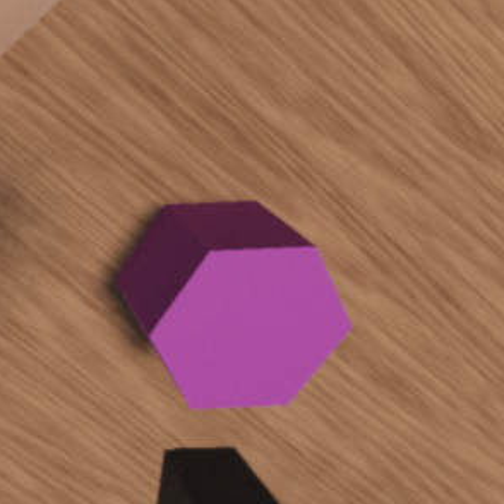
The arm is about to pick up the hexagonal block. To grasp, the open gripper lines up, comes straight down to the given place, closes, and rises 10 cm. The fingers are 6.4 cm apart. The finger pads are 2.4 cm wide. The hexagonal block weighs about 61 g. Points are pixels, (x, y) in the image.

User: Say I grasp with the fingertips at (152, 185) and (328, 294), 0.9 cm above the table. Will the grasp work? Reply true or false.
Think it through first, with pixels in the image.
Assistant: Way in: clear.
The fingers overlap it by 2.9 cm from their tips.
Width at the pads: 4.4 cm
Once gripped, the pads press on it head-on.
Weight: about 61 g
Center of mass: (224, 301), 1.5 cm horizontally from the middle of where it's gripped
The pads can hold that.
Answer: true
